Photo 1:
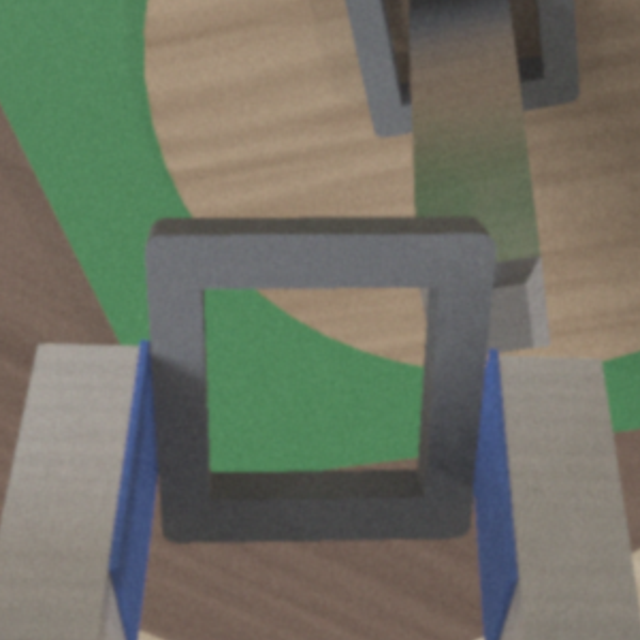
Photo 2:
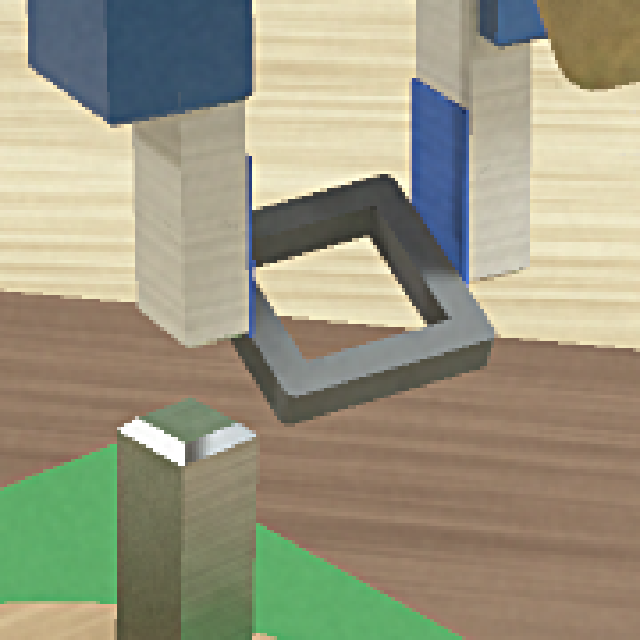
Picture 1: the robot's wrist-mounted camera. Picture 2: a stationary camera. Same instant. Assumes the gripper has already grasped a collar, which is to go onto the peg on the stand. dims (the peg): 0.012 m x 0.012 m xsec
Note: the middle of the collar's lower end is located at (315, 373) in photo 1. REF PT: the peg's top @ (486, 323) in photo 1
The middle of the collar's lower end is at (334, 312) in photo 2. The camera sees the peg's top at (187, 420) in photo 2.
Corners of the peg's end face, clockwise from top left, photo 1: (436, 297), (526, 283), (533, 347), (449, 360)
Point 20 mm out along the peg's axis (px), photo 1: (498, 476)
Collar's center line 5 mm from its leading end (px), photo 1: (318, 395)
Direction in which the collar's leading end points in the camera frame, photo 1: [-0.05, -0.50, 0.86]
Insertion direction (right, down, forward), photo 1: [0.04, -0.80, 0.60]
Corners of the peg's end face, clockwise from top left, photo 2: (137, 418), (190, 397), (238, 422), (184, 444)
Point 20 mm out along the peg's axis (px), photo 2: (190, 271)
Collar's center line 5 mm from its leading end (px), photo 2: (340, 285)
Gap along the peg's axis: 13.5 mm
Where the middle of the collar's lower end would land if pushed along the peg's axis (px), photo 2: (331, 412)
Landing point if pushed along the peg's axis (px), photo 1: (320, 274)
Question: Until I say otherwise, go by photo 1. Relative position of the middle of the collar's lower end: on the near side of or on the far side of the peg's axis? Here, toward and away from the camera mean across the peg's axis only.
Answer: Near side
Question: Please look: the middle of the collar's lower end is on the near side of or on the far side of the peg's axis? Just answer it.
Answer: Near side
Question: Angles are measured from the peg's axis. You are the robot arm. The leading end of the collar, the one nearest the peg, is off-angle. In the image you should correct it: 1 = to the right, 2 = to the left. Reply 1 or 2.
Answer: 1
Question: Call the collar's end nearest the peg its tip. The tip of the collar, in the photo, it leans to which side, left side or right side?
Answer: left
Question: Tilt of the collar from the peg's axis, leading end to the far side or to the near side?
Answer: Far side
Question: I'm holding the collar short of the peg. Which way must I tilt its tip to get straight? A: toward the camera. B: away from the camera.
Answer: A
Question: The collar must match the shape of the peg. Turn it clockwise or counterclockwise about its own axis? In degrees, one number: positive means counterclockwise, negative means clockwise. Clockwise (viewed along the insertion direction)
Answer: 14
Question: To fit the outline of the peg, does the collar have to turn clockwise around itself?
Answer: No
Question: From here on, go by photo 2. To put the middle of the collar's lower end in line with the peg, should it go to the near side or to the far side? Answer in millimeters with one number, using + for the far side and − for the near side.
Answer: -3.2
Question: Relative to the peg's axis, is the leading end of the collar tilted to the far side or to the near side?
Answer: Far side
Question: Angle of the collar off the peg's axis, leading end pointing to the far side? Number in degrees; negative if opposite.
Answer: 22
